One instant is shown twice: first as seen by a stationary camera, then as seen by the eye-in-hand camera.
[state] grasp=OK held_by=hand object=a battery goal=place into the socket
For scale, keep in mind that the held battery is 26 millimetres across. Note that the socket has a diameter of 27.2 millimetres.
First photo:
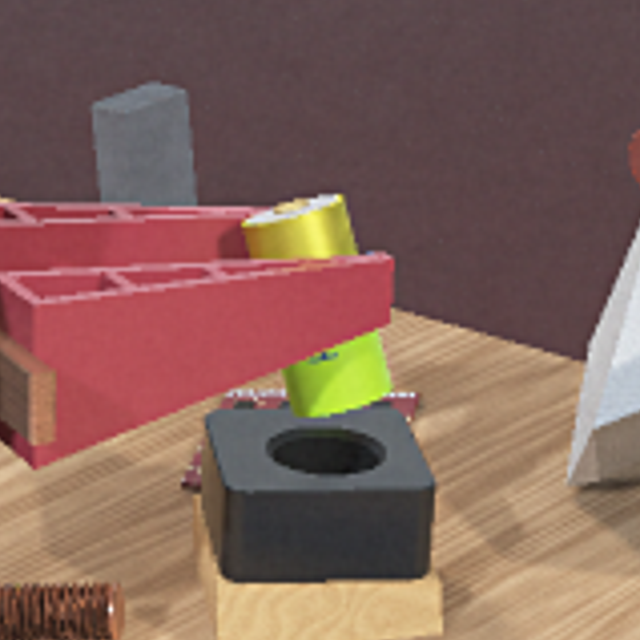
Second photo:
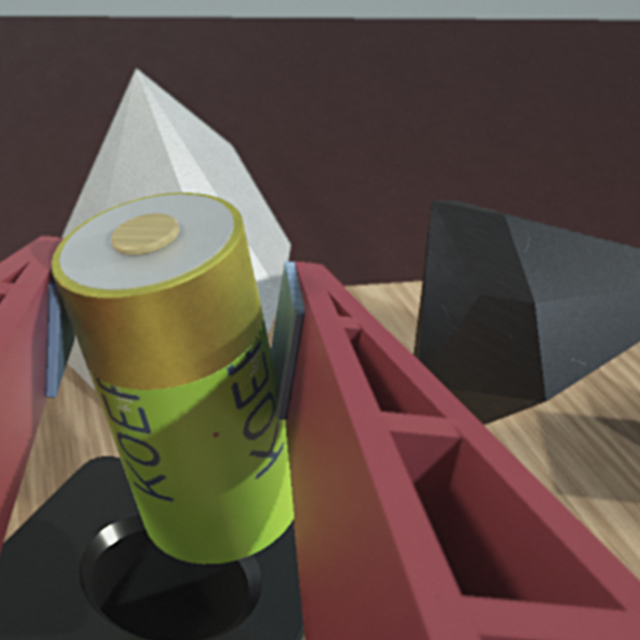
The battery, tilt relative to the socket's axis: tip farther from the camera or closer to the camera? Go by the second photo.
Farther
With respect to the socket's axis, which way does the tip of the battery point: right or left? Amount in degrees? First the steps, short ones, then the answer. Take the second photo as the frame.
Tip at (221, 499)
50 mm back along its center line: (146, 237)
If it were straight, that would be at (261, 208)
The difference has a component of 108.8 px left
At about 7.38 px/mm, that's 108.8 / 7.38 = 14.7 mm
Its rear end leans asin(14.7 / 50) = 17° that way, so its tip points right
=> 17° right
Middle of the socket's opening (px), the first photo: (325, 450)
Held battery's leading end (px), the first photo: (342, 401)
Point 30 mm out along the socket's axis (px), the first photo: (331, 340)
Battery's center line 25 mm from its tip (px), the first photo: (317, 306)
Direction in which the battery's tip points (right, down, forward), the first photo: [0.26, 0.95, 0.18]
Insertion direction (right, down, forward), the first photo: [-0.02, 0.93, 0.38]
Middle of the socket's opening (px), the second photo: (171, 571)
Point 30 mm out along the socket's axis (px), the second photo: (188, 422)
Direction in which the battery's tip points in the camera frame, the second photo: [0.21, 0.82, 0.53]
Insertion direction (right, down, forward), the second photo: [-0.10, 0.91, 0.40]
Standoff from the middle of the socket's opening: 16.1 mm
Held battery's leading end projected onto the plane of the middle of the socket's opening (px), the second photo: (210, 576)
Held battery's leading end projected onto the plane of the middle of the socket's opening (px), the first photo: (339, 460)
